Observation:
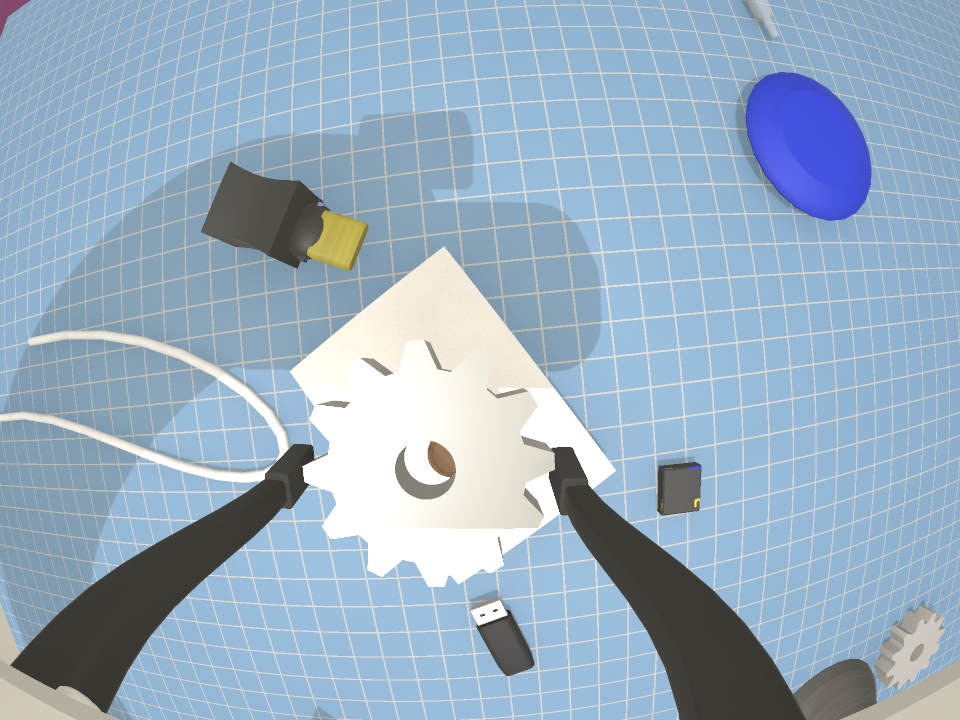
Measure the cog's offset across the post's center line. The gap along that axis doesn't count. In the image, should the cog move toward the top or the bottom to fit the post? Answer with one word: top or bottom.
bottom
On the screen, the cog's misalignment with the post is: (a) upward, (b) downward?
(a) upward
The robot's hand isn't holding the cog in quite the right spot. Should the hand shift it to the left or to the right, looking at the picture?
It should shift it to the right.
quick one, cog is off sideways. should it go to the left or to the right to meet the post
to the right
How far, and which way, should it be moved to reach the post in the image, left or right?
4.0 mm right
